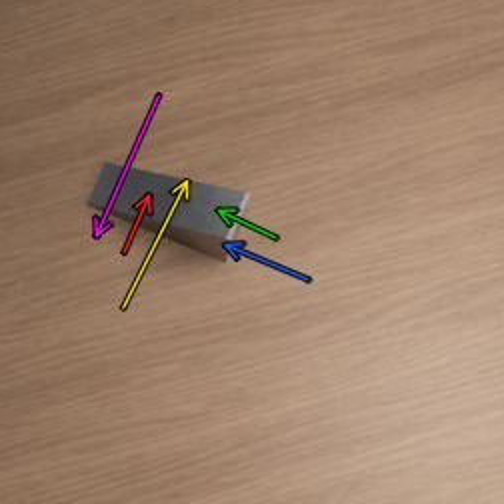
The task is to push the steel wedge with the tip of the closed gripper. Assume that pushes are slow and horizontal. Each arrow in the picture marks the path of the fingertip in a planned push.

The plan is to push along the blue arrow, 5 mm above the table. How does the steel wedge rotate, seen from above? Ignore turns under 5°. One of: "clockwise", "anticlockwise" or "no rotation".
no rotation
